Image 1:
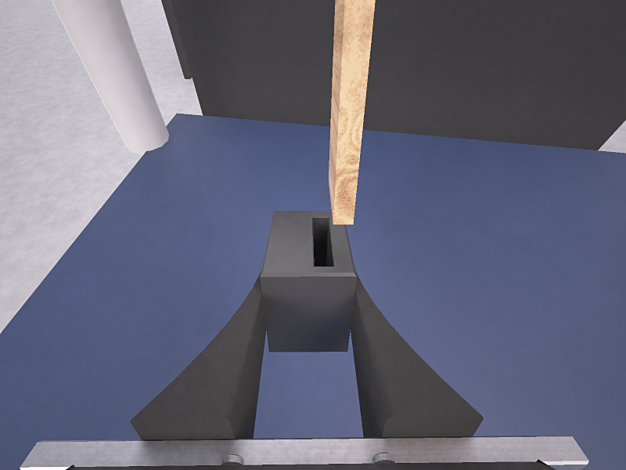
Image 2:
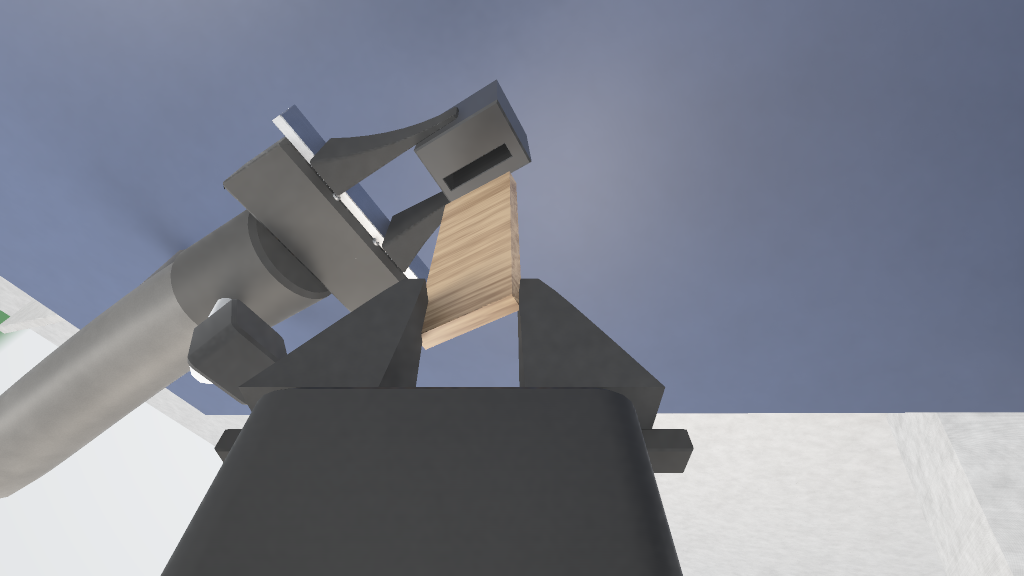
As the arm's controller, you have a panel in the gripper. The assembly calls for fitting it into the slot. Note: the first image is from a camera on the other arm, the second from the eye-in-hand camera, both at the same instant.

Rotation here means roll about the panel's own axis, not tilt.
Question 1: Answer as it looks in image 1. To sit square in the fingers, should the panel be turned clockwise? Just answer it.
Yes

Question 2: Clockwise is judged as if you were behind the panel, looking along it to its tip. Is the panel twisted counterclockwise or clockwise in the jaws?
Counterclockwise

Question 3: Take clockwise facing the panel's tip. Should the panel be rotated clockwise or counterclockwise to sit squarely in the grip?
Counterclockwise
